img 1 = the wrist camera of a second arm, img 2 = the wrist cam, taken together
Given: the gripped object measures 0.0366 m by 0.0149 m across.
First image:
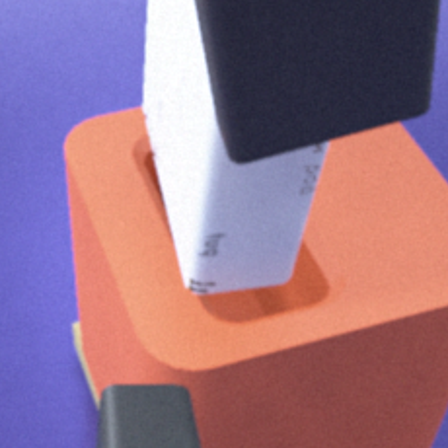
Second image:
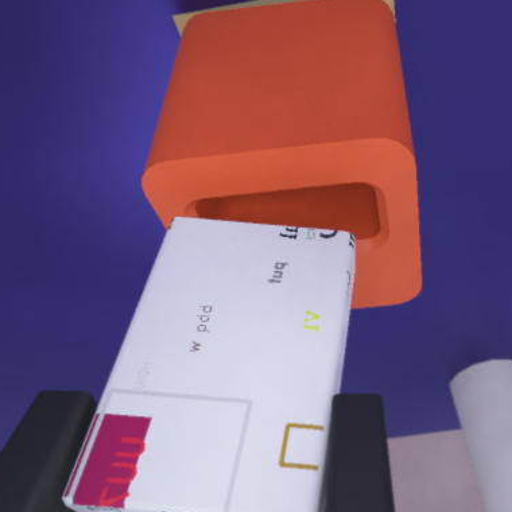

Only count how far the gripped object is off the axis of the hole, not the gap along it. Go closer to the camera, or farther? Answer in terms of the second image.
Farther.
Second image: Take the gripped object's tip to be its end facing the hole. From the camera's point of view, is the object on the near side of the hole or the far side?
The near side.
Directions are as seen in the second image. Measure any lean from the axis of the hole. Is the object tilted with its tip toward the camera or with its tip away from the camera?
It's tilted 2° with its tip toward the camera.
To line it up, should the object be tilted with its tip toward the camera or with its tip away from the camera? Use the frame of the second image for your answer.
Tilt it 2° with its tip away from the camera.
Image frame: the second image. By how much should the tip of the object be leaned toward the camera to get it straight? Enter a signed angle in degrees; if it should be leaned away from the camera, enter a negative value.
-2°
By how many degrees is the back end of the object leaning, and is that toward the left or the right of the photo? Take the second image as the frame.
7°, toward the left.
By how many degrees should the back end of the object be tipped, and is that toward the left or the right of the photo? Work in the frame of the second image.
7°, toward the right.
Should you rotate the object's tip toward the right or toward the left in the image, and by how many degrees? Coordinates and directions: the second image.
Toward the left, 7°
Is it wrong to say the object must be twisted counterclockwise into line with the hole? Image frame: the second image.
No
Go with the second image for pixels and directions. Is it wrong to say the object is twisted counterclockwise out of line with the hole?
Yes
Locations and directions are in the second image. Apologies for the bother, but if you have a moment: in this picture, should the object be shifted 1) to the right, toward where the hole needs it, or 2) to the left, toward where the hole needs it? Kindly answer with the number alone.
1
